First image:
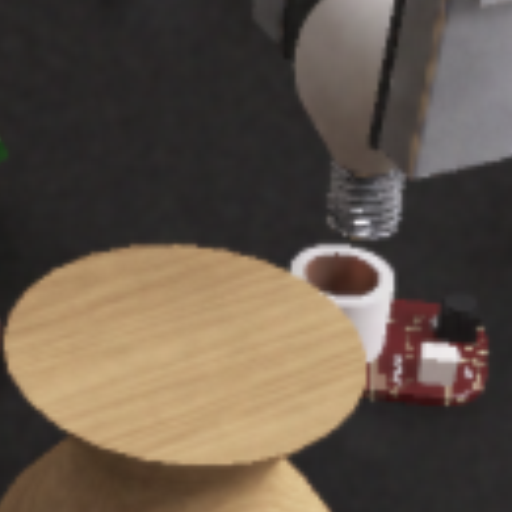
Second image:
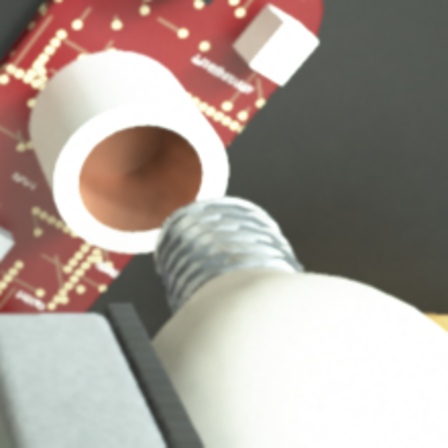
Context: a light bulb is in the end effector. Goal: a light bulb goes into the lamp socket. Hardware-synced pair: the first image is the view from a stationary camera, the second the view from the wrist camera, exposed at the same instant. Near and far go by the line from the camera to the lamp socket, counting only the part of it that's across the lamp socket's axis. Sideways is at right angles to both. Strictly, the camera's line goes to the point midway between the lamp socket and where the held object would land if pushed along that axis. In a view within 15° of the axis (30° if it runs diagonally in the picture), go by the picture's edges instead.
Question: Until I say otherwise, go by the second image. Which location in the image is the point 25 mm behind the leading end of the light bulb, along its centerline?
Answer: [287, 402]
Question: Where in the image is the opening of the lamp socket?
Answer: [140, 179]
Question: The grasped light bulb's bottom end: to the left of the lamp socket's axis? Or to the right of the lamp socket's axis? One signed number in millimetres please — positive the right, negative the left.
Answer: 3.4
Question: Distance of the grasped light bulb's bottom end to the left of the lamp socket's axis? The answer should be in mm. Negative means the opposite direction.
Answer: -3.4
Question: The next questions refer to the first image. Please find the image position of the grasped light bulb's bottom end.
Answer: [362, 223]
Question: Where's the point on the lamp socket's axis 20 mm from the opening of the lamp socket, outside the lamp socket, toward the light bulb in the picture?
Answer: [356, 186]
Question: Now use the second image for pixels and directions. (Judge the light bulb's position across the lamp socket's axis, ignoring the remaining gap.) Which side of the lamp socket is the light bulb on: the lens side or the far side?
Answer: the far side
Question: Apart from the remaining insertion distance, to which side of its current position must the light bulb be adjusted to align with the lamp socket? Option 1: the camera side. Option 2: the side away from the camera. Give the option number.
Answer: 1
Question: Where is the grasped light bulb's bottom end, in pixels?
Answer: [215, 247]
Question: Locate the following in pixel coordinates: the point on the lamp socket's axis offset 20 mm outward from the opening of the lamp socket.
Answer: [194, 275]
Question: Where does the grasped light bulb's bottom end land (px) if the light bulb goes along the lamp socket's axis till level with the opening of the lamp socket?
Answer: [174, 181]
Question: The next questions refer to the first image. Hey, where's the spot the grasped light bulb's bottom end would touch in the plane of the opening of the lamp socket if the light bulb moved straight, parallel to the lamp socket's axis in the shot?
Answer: [352, 286]
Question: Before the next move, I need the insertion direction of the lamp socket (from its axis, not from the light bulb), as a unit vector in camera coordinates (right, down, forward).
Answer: [-0.08, 0.69, 0.72]
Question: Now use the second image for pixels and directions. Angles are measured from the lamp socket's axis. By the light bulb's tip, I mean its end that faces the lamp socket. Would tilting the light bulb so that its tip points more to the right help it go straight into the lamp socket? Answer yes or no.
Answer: no
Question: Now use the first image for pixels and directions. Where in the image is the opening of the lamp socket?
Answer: [342, 275]
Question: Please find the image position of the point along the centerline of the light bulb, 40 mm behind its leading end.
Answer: [383, 21]
